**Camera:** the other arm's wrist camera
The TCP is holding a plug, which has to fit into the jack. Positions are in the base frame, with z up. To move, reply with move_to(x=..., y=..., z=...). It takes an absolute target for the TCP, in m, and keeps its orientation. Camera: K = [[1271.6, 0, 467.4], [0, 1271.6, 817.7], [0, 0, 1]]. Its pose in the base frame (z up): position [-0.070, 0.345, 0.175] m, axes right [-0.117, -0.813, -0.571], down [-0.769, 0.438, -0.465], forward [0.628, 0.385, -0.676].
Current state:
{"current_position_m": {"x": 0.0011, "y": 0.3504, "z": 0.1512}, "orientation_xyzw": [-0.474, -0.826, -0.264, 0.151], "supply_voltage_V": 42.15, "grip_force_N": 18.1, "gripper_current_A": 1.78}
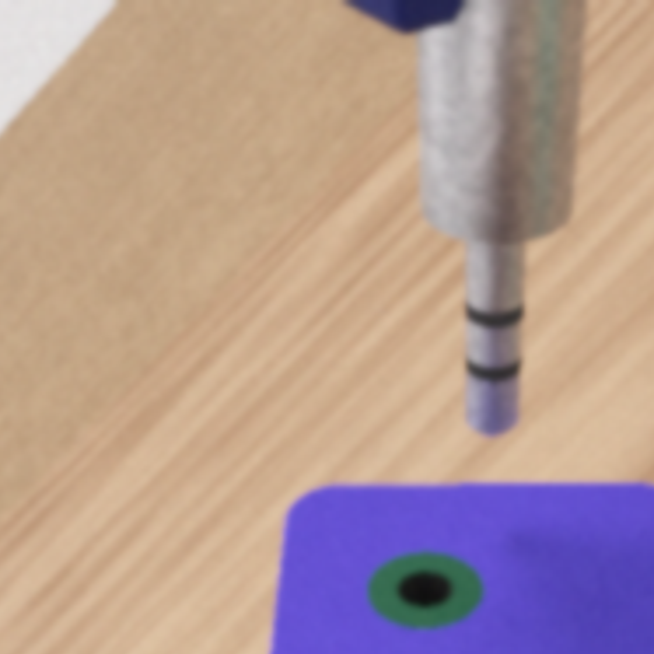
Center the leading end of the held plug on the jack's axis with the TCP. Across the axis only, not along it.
move_to(x=-0.0048, y=0.3545, z=0.1541)
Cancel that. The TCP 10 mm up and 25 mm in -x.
move_to(x=-0.0239, y=0.3504, z=0.1612)
